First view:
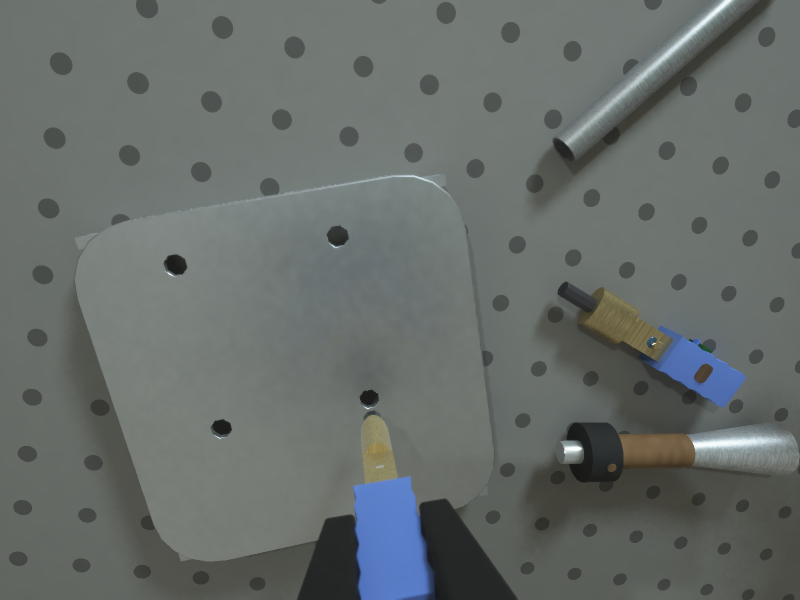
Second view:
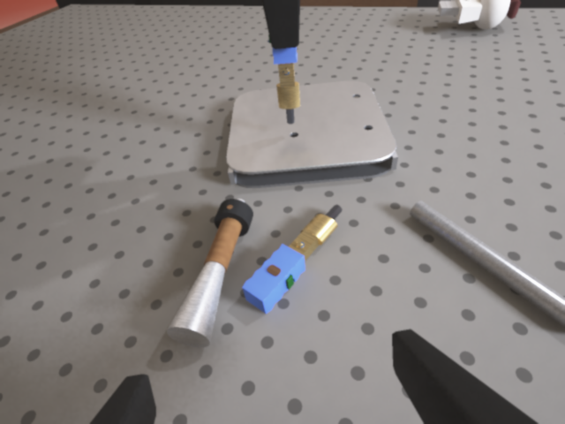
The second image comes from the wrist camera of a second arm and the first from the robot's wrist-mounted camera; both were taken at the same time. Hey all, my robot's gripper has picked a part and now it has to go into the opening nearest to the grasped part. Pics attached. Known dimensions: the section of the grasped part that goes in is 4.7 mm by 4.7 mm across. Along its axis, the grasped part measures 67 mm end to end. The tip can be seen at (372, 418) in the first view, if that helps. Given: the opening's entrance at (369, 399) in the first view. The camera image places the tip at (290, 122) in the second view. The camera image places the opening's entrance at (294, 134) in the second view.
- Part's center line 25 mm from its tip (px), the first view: (379, 470)
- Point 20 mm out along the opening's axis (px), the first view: (373, 433)
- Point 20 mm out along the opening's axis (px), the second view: (291, 106)
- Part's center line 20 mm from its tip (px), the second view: (288, 91)
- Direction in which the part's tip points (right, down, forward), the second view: [0.09, 0.70, 0.71]
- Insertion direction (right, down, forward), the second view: [0.09, 0.70, 0.71]
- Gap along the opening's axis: 9.3 mm
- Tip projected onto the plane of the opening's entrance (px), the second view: (292, 134)
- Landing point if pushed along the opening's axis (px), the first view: (370, 403)
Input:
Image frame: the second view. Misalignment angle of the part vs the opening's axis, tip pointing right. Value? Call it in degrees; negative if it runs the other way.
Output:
0
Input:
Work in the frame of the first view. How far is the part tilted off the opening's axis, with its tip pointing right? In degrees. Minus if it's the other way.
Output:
0
